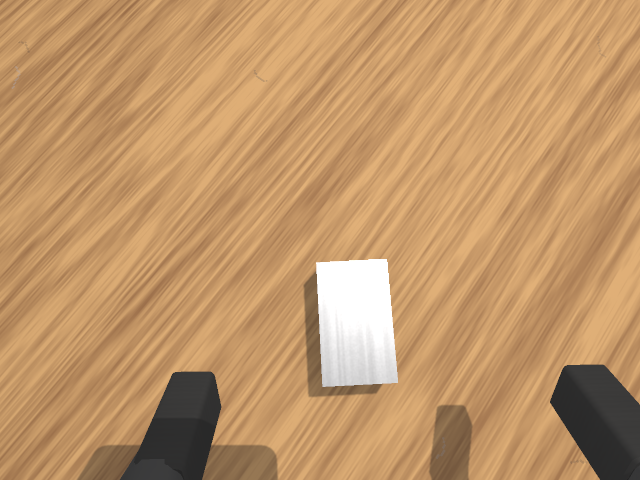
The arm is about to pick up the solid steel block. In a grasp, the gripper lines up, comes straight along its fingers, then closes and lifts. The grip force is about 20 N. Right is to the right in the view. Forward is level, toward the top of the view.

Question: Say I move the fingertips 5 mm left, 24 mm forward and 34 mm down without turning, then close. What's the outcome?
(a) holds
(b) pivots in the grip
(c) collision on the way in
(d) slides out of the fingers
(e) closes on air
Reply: a

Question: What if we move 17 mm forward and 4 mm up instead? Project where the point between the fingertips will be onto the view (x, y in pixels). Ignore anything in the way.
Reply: (386, 306)

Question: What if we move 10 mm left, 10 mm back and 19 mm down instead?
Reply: (338, 414)

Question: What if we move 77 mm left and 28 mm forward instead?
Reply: (56, 262)

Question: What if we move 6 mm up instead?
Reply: (391, 392)

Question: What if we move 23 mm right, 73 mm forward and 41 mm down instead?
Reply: (421, 159)

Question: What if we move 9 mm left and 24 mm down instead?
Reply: (340, 372)
